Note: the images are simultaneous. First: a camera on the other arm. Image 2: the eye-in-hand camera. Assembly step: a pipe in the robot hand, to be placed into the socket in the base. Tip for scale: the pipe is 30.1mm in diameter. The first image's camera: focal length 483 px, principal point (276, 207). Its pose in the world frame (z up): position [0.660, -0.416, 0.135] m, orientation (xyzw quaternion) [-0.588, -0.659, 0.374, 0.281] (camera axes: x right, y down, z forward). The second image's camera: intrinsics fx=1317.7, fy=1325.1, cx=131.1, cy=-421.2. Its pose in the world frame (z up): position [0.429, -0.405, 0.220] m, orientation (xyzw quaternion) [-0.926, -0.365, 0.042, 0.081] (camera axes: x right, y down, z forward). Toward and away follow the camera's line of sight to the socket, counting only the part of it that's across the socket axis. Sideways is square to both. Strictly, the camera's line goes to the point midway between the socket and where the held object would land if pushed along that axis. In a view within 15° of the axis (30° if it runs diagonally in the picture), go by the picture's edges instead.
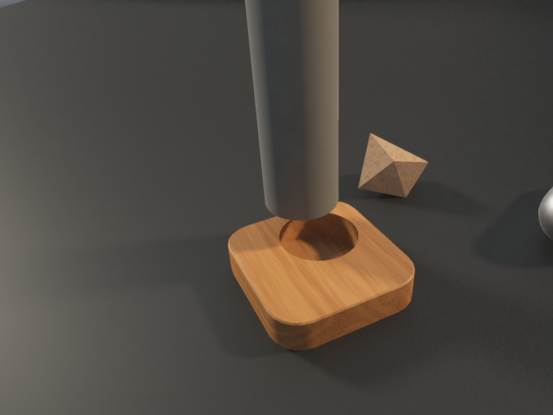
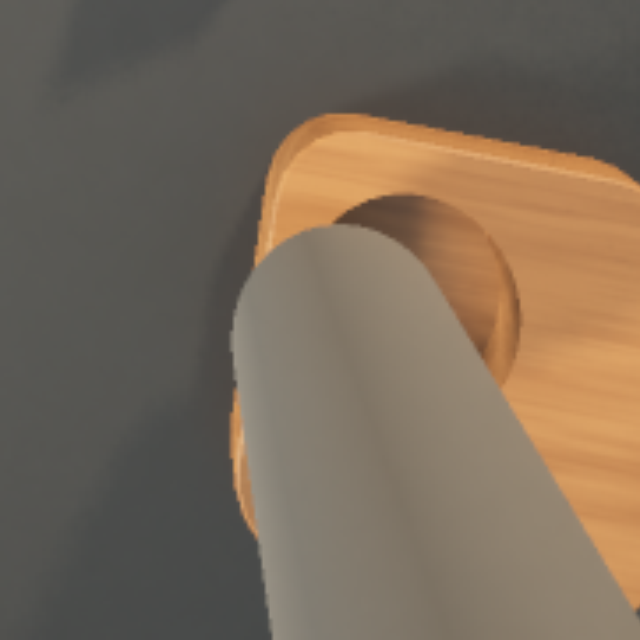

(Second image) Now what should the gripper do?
Move the pipe 10.1 mm to the right and 4.7 mm away from the viewer. Then slide it straight in.
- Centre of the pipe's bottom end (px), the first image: (301, 199)
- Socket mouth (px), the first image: (318, 234)
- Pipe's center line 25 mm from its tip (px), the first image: (298, 144)
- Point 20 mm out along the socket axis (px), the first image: (317, 194)
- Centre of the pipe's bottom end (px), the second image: (342, 343)
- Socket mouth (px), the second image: (408, 313)
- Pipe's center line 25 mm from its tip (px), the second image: (372, 426)
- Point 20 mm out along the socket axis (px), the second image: (437, 370)
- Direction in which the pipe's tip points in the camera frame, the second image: [0.02, 0.18, 0.98]
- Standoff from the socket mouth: 11.8 mm
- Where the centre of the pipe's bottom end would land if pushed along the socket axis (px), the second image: (331, 311)
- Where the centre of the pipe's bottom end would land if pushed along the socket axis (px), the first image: (302, 222)
